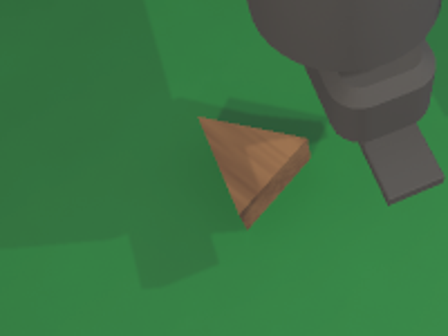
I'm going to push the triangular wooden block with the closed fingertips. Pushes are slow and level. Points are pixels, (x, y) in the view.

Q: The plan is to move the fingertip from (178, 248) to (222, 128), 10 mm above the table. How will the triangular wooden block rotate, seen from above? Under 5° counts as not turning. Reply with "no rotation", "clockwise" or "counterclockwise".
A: clockwise
